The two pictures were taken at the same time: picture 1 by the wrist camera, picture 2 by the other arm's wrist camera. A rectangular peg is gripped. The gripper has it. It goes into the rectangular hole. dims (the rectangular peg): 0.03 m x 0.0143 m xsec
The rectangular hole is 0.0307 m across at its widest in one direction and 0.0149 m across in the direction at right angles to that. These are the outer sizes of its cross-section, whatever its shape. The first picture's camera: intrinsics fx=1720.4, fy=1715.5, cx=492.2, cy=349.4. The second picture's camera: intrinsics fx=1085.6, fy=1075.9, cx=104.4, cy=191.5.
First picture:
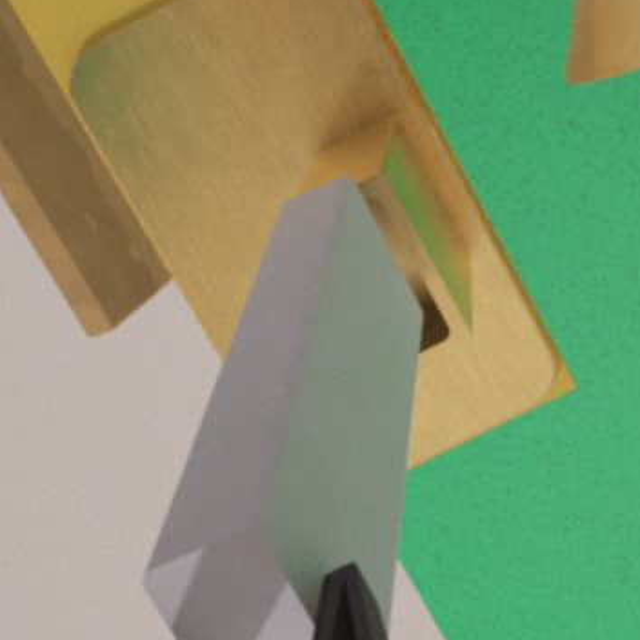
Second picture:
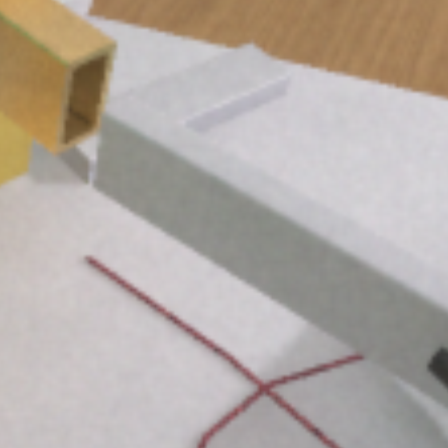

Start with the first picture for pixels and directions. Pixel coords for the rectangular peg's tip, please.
(352, 262)

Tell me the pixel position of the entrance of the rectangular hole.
(379, 283)

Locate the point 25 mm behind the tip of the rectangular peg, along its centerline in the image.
(340, 315)

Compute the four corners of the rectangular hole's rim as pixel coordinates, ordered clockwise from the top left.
(303, 229), (375, 192), (454, 336), (383, 371)

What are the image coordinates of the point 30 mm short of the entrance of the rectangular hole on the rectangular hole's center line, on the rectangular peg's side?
(371, 328)

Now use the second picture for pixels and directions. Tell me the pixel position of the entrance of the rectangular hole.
(84, 99)

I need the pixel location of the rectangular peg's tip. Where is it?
(112, 143)

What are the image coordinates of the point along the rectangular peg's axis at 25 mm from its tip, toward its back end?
(175, 180)

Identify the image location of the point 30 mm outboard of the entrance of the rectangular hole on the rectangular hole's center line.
(154, 152)

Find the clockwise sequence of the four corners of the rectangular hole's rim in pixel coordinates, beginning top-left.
(73, 68), (109, 51), (95, 128), (61, 146)

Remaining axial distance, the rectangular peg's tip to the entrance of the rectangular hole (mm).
14 mm

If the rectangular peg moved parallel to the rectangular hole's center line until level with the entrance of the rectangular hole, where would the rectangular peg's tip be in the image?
(82, 120)

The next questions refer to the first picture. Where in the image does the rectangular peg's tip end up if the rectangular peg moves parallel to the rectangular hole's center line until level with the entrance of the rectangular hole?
(356, 245)

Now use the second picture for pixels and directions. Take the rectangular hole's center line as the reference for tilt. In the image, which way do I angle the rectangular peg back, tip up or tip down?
Tip up

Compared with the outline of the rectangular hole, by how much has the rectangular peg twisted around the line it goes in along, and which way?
Clockwise, 2°.

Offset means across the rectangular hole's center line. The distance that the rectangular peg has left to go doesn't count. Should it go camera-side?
Yes.

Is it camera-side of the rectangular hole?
No.
